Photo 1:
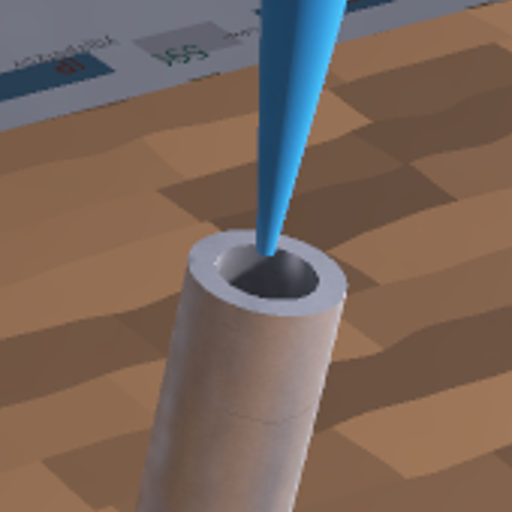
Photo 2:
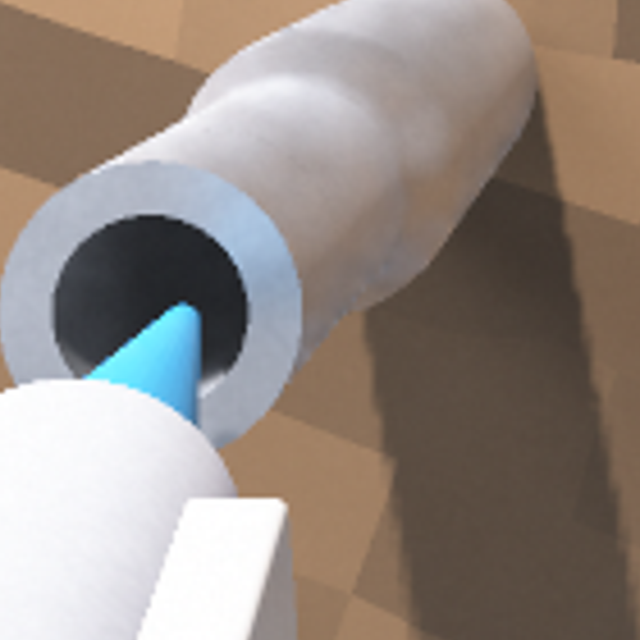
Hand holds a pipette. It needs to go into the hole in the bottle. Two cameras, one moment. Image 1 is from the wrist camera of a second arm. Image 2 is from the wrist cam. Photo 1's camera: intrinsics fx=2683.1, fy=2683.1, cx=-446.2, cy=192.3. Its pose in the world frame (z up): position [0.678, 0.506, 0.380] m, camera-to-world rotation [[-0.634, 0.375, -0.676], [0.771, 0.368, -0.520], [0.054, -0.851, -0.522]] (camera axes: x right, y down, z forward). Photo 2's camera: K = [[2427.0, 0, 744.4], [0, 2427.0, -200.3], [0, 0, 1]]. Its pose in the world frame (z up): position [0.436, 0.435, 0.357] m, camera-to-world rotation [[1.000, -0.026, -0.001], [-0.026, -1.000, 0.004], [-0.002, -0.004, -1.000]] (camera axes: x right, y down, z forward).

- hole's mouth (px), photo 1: [267, 272]
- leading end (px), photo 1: [265, 250]
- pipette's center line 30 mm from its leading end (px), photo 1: [295, 47]
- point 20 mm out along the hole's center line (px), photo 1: [298, 134]
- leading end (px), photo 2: [182, 322]
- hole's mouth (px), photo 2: [150, 313]
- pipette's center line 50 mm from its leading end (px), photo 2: [49, 591]
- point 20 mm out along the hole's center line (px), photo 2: [62, 386]
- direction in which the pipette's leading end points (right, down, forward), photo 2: [-0.12, -0.01, 0.99]
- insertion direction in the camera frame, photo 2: [0.00, 0.00, 1.00]
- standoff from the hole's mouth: 4.8 mm
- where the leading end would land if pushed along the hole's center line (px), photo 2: [200, 306]
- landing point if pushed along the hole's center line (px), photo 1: [257, 283]
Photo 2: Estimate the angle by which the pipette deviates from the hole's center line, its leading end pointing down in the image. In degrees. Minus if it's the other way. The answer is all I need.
-1
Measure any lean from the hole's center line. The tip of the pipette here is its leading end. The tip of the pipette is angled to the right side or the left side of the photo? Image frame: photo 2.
It is angled to the left side.
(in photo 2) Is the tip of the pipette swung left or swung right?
It's swung left.
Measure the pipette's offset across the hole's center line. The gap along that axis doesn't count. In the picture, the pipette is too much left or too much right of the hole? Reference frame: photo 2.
Too much right
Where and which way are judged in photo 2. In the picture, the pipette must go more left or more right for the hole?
More left
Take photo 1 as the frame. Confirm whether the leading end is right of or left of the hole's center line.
left
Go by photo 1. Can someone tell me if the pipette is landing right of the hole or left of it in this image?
It's landing left of it.
